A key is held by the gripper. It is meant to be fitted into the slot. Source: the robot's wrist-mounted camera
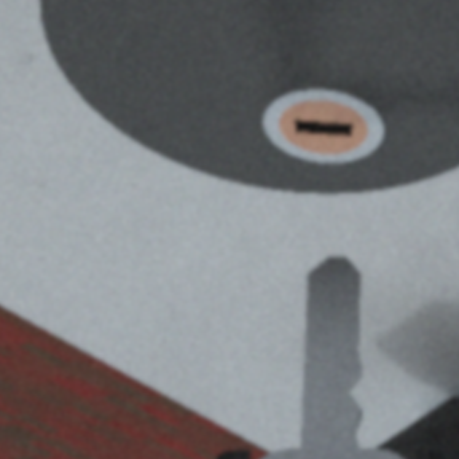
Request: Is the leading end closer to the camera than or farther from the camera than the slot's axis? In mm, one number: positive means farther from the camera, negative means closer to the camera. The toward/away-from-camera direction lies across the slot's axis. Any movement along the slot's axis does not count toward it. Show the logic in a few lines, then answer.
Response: Leading end at [337, 261], slot at [323, 127]
Gap along the axis ≈ 25.8 mm
Pushed straight in, it lands at [350, 122]
Its miss has a component of 8.4 px closer to the camera
Scale that way ≈ 3.71 px/mm
Offset = 8.4 / 3.71 = 2.3 mm
Answer: -2.3
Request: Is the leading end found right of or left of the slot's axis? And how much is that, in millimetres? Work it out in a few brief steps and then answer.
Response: Leading end at [337, 261], slot at [323, 127]
Gap along the axis ≈ 25.8 mm
Pushed straight in, it lands at [350, 122]
Its miss has a component of 26.7 px right
Scale that way ≈ 6.21 px/mm
Offset = 26.7 / 6.21 = 4.3 mm
Answer: Right, 4.3 mm
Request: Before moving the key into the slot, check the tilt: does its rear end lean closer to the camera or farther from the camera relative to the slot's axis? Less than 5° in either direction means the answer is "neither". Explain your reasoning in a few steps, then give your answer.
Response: If it were straight, the key would be seen about 60° from end-on
It's seen about 57° from end-on
Its rear end leans 60 - 57 = 3° closer to the camera, so its leading end points farther from the camera
Answer: neither
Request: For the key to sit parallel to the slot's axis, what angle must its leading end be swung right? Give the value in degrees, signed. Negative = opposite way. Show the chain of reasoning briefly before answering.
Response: Leading end at [337, 261]
30 mm back along its center line: [333, 448]
If it were straight, that would be at [319, 453]
The difference has a component of 13.1 px right
At about 7.43 px/mm, that's 13.1 / 7.43 = 1.8 mm
Its rear end leans asin(1.8 / 30) = 3° that way, so its leading end points left
Answer: 3
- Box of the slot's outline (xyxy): [294, 119, 352, 136]
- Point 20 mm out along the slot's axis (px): [311, 233]
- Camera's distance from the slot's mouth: 18.6 cm
